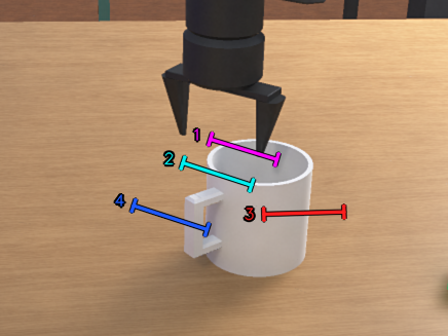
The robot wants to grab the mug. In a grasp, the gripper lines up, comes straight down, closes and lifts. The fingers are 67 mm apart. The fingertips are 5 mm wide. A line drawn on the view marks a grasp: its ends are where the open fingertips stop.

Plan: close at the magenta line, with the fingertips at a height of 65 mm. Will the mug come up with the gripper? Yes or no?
No
